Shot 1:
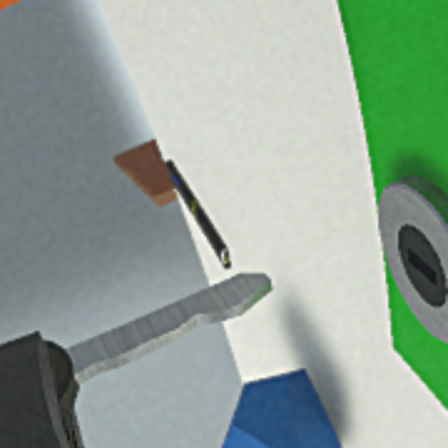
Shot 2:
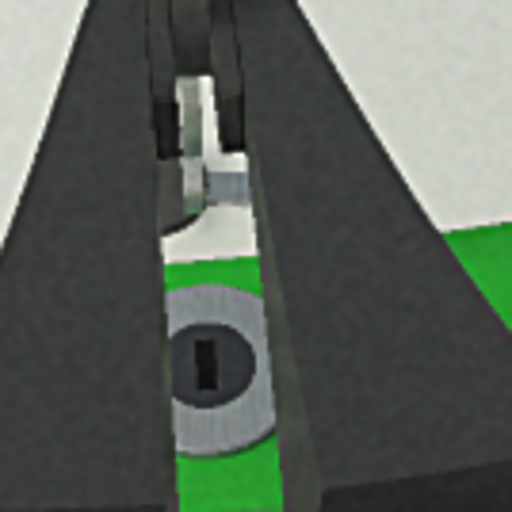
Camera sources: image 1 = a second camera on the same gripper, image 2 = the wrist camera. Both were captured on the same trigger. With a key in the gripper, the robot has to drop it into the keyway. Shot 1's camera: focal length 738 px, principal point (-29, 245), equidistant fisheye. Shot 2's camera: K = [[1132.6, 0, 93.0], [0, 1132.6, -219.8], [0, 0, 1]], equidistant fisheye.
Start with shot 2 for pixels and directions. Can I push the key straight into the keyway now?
No. Move the key 12 mm to the near side. Then guide it straight in.
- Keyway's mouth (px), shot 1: (422, 266)
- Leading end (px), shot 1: (268, 281)
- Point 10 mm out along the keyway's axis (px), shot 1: (365, 295)
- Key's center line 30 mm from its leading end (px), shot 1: (86, 361)
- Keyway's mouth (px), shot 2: (206, 364)
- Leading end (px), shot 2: (193, 207)
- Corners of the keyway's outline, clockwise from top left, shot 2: (193, 340), (215, 338), (219, 389), (197, 391)
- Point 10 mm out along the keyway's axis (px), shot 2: (204, 331)
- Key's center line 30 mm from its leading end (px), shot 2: (188, 52)
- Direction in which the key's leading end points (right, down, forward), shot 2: [0.08, 0.81, 0.59]
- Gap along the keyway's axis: 20 mm
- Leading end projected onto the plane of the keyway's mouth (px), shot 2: (198, 284)
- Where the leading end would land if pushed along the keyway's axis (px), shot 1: (377, 228)

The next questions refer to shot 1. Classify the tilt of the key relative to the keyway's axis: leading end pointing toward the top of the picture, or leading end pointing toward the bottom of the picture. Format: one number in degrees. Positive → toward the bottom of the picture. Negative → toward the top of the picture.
0
